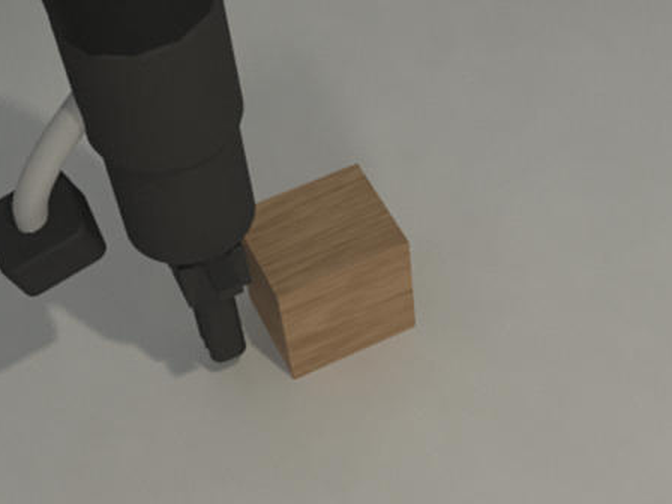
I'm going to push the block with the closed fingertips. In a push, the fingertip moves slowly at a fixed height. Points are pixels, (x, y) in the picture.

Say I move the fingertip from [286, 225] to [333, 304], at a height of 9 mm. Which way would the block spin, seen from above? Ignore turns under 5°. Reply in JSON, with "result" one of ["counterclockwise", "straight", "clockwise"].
{"result": "straight"}
